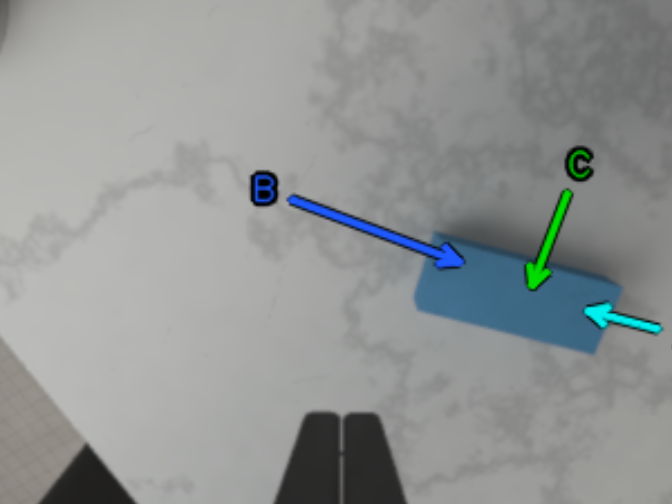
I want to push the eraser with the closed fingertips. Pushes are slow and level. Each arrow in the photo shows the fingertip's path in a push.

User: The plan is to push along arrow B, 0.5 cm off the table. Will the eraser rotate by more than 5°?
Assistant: No
